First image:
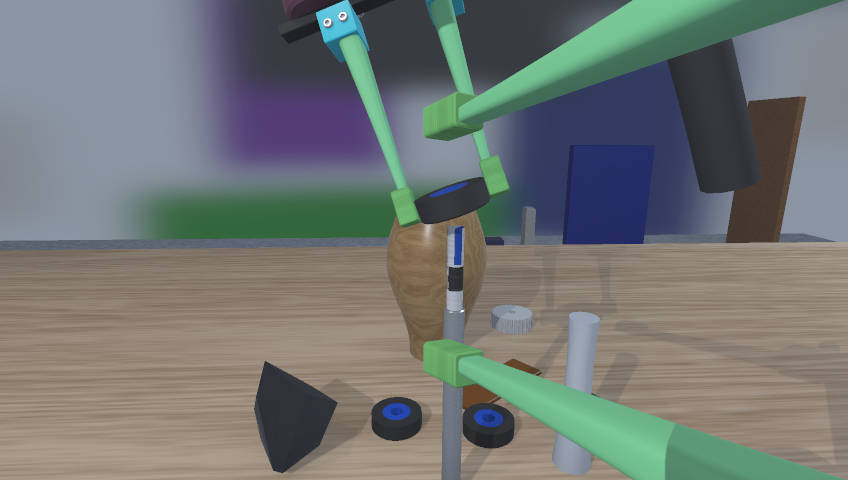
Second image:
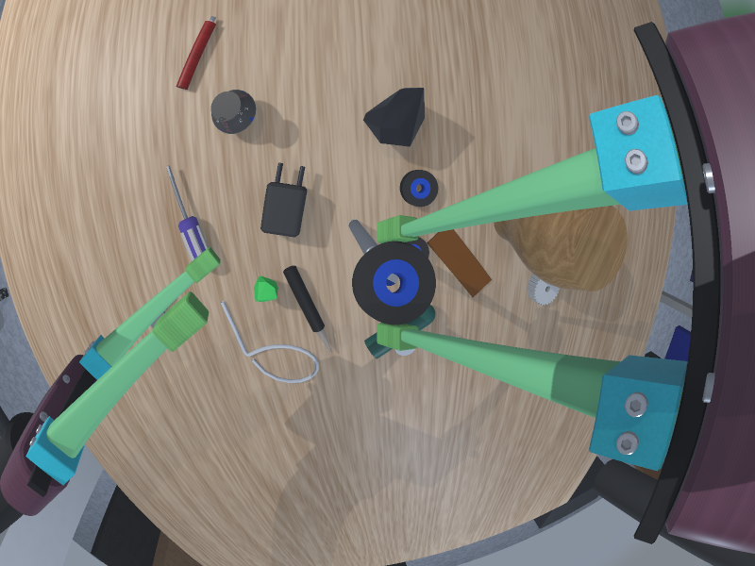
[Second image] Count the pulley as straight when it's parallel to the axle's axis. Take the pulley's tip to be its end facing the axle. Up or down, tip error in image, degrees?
Down 19.8°
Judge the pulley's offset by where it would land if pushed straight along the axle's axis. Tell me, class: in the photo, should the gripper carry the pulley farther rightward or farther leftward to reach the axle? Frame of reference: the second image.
It should carry it farther rightward.
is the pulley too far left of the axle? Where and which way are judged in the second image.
yes
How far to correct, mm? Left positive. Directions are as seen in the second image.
-1 mm
